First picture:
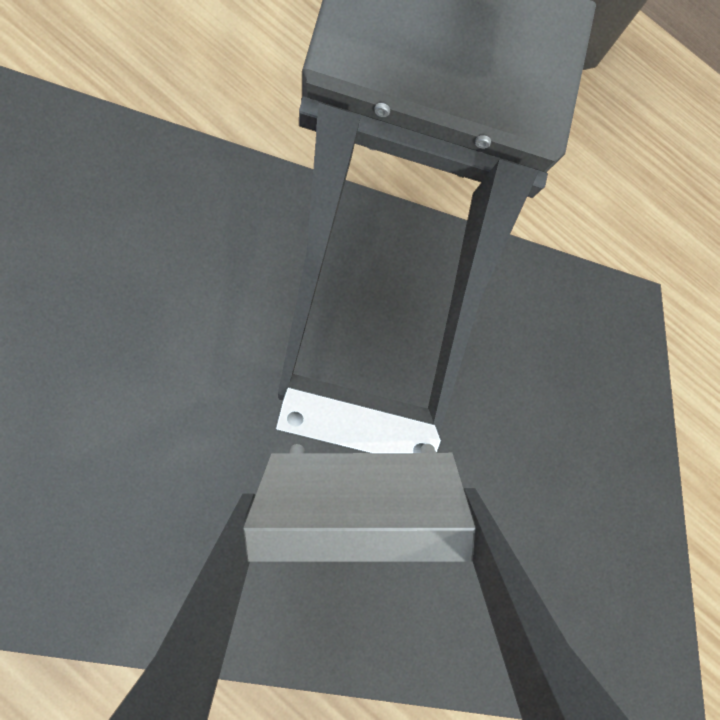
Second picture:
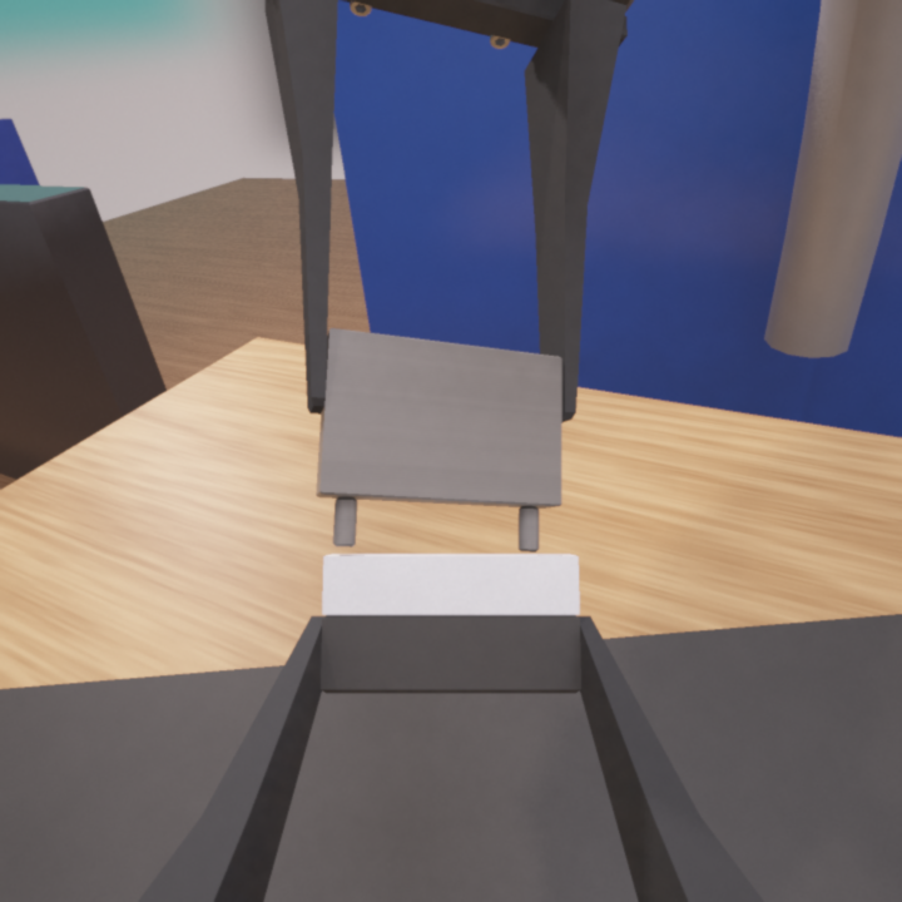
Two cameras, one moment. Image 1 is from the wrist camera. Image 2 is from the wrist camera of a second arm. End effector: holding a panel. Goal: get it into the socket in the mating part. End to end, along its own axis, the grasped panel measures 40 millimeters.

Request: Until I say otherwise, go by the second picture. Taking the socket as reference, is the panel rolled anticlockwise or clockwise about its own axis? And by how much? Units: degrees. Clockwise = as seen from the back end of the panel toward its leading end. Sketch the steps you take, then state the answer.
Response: Across its leading end, its midline runs from (332, 546) to (537, 552)
Matched to the socket, that would run from (334, 546) to (546, 552)
So it's rolled about 17° anticlockwise
Answer: 17 degrees anticlockwise

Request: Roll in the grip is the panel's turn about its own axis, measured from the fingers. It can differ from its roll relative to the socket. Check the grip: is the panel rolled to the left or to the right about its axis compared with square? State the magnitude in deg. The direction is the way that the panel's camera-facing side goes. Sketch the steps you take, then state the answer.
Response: Across its leading end, its midline runs from (332, 546) to (537, 552)
Square in the fingers, that would run from (332, 546) to (537, 552)
So it's rolled about 0°
Answer: 0 degrees

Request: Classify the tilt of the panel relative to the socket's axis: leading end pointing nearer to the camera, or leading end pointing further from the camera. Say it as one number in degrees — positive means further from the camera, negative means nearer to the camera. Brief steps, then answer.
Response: Leading end at (440, 549)
30 mm back along its center line: (444, 398)
If it were straight, that would be at (440, 397)
The difference has a component of 1.2 px further from the camera
At about 1.02 px/mm, that's 1.2 / 1.02 = 1.2 mm
Its back end leans asin(1.2 / 30) = 2° that way, so its leading end points nearer to the camera
Answer: -2

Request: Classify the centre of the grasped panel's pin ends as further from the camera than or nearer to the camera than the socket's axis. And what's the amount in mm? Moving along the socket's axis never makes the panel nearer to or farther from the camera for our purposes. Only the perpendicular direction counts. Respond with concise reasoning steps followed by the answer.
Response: The second picture: leading end at (440, 549), socket at (450, 555)
The first picture: leading end at (362, 449), socket at (358, 434)
Let g be the gap along the axis, d the offset away from the second picture's camera, and s the offset to the right in the second picture
s ≈ -2.0 mm
In the second picture it looks 1.1 mm out along the axis: 1.0 g + 0.05 d = 1.1
In the first picture it looks 4.1 mm out along the axis: 0.44 g + 0.86 d - 0.26 s = 4.1
Solving: g = 0.9 mm, d = 3.7 mm
Answer: 3.7 mm further

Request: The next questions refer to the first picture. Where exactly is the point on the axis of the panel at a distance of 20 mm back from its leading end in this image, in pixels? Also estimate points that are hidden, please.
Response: (360, 489)

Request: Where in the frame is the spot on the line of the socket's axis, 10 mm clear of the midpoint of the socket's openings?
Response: (359, 451)

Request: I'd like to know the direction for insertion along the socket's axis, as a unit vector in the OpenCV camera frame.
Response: [-0.01, -0.30, 0.95]

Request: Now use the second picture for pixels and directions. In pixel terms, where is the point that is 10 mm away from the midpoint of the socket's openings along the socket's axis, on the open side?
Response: (450, 501)

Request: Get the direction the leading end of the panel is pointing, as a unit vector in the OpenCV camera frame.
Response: [-0.03, 0.99, -0.16]

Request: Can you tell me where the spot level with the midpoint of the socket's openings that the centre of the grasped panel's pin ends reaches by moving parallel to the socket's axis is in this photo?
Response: (440, 554)

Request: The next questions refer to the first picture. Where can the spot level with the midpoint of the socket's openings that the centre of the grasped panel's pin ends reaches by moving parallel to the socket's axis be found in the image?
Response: (362, 447)

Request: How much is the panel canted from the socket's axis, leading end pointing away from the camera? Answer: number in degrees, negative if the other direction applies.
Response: -2
